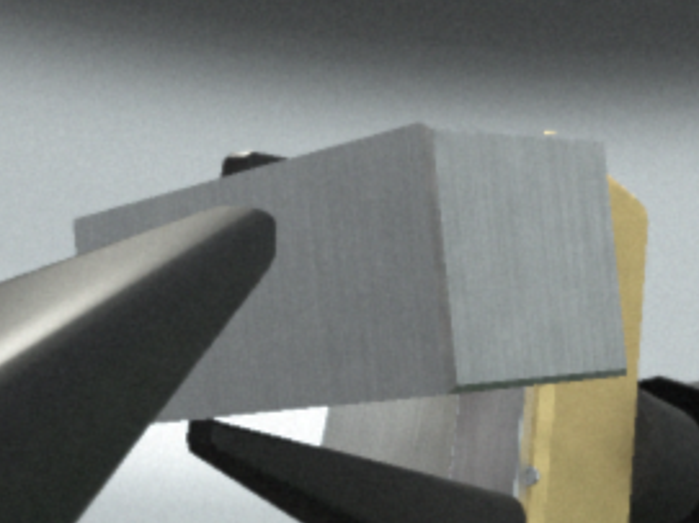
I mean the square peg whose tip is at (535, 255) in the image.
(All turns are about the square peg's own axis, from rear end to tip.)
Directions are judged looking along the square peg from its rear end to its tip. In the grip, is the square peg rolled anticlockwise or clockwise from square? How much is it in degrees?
clockwise, 14.2 degrees

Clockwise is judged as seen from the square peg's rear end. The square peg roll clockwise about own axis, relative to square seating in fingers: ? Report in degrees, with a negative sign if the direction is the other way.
14.2

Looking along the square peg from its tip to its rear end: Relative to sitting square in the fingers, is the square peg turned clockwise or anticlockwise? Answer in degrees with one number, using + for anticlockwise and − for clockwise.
14.2
